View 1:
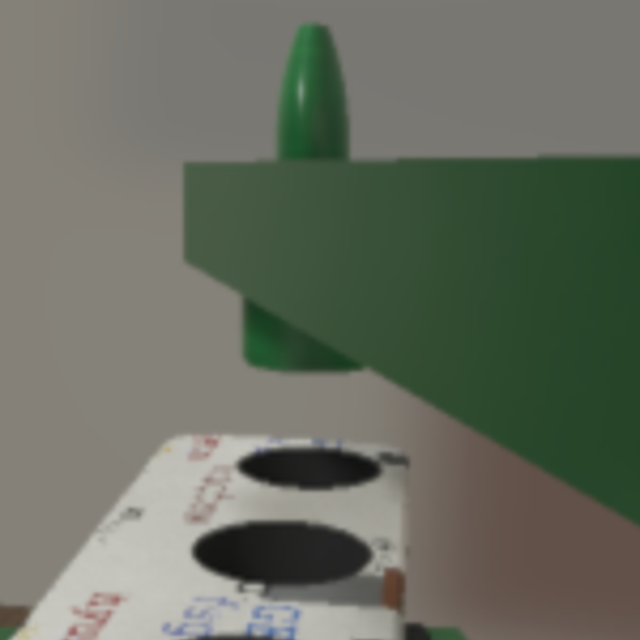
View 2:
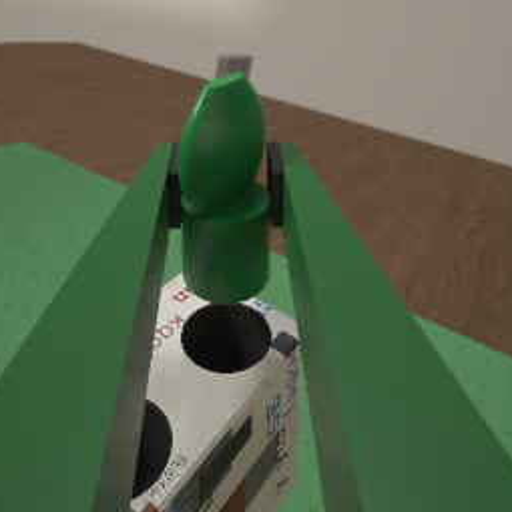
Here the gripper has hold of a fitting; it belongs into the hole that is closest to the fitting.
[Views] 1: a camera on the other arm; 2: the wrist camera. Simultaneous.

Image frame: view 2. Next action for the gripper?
It's lined up and straight, so push it straight in.

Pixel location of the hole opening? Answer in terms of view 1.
[308, 466]

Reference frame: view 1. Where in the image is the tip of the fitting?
[312, 360]

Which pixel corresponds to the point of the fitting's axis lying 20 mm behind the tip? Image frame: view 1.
[312, 218]

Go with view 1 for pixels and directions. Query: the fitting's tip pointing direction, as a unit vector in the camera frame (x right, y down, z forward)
[0.00, 0.99, 0.14]

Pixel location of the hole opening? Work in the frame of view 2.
[226, 334]

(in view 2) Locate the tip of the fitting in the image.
[226, 274]

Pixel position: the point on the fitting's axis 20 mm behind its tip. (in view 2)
[225, 192]

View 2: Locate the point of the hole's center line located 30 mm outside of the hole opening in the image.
[225, 216]

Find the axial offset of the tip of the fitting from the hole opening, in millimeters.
15.5

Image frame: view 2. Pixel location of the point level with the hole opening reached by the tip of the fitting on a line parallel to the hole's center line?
[226, 334]

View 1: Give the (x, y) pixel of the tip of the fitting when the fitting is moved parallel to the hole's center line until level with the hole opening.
[309, 466]
